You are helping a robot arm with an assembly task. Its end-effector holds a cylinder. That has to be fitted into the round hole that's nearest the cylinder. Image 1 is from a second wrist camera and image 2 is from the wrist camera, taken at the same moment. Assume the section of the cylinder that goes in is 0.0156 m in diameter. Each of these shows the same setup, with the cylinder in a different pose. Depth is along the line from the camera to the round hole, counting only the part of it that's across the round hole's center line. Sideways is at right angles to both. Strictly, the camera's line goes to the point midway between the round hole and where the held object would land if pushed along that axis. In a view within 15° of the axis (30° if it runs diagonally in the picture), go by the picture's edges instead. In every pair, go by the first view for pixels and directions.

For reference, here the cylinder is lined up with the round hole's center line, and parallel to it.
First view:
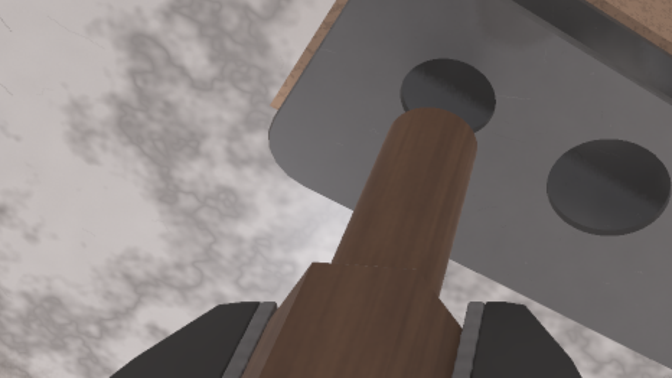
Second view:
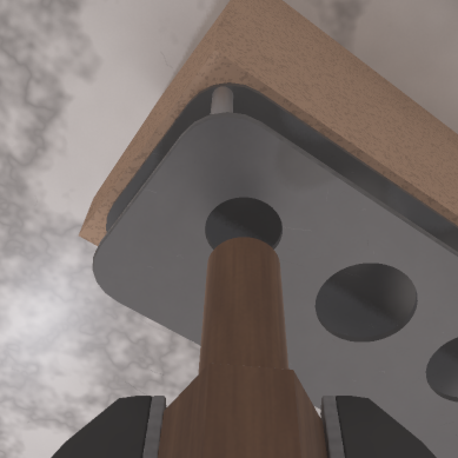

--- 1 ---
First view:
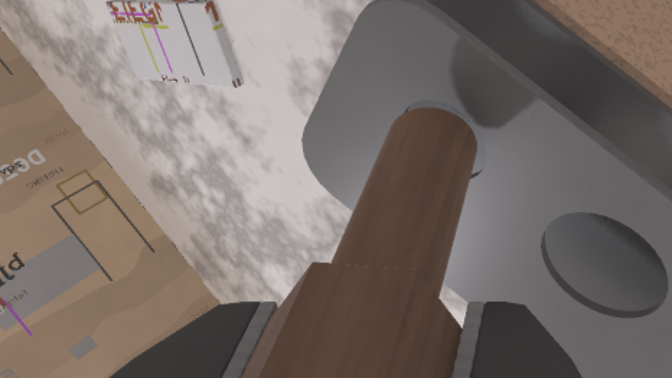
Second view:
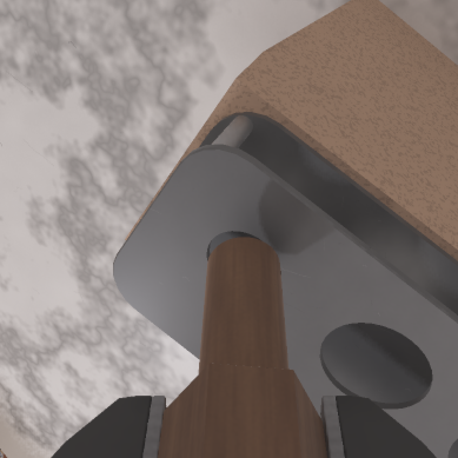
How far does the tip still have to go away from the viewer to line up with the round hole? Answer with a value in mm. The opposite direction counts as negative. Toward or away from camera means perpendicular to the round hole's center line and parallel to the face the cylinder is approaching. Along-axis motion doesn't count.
5.2
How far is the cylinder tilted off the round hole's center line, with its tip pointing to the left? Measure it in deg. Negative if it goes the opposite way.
16
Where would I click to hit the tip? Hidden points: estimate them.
[434, 138]
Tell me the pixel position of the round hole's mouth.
[443, 141]

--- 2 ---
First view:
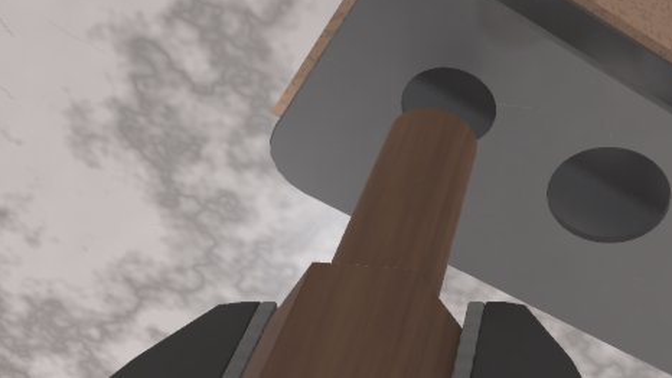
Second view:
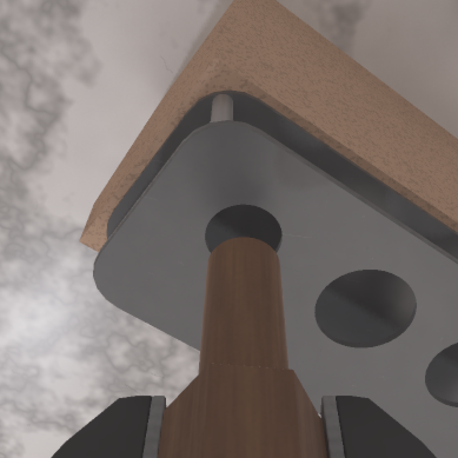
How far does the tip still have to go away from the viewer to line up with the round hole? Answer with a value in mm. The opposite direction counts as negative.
1.7
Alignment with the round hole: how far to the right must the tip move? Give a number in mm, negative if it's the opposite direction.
0.6
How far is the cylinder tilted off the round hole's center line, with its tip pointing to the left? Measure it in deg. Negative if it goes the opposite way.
0
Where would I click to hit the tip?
[434, 138]
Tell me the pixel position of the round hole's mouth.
[448, 107]
